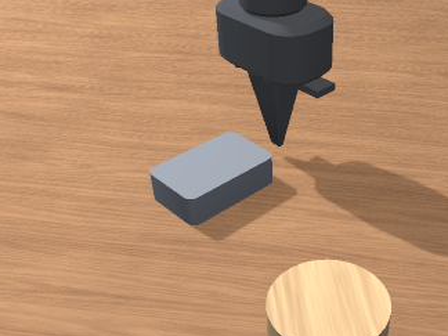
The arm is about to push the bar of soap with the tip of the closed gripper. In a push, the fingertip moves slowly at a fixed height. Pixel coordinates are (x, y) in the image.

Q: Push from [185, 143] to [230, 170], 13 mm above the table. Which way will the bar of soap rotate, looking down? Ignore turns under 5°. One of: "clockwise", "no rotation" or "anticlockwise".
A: clockwise

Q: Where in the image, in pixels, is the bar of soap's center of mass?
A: [213, 176]

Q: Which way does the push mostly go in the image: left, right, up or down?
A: right
